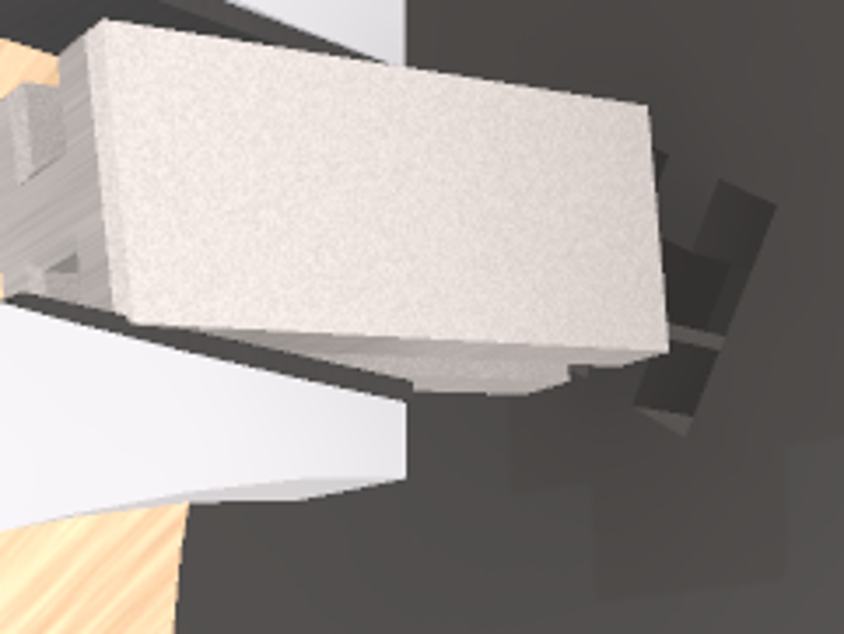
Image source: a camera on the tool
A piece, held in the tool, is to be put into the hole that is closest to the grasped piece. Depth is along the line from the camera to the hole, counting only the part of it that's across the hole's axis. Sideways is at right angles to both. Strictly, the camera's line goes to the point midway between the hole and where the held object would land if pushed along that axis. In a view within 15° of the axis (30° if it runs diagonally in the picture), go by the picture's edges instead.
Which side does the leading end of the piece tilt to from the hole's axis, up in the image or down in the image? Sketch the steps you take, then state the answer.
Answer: Leading end at [591, 258]
30 mm back along its center line: [205, 223]
If it were straight, that would be at [242, 167]
The difference has a component of 63.7 px down in the image
At about 17.4 px/mm, that's 63.7 / 17.4 = 3.7 mm
Its tail end leans asin(3.7 / 30) = 7° that way, so its leading end points up in the image
So: Up
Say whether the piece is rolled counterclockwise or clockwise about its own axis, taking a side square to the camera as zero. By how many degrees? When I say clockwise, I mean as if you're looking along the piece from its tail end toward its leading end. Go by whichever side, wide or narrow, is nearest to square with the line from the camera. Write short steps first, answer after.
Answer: Across its leading end, its midline runs from [581, 152] to [600, 363]
Square to the camera, that would run from [600, 148] to [582, 365]
So it's rolled about 16° counterclockwise
So: Counterclockwise, 16 deg
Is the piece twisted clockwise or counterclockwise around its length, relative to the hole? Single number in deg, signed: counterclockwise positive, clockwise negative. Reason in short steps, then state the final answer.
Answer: Across its leading end, its midline runs from [581, 152] to [600, 363]
Matched to the hole, that would run from [618, 153] to [565, 358]
So it's rolled about 32° counterclockwise
So: 32
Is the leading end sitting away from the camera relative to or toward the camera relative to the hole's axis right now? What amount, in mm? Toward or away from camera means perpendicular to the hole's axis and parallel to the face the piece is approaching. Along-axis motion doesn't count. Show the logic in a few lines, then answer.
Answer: Leading end at [591, 258], hole at [650, 281]
Gap along the axis ≈ 3.9 mm
Pushed straight in, it lands at [628, 267]
Its miss has a component of 24.6 px away from the camera
Scale that way ≈ 10.22 px/mm
Offset = 24.6 / 10.22 = 2.4 mm
So: Away, 2.4 mm
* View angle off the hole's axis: 43 deg
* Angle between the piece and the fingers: 10 deg
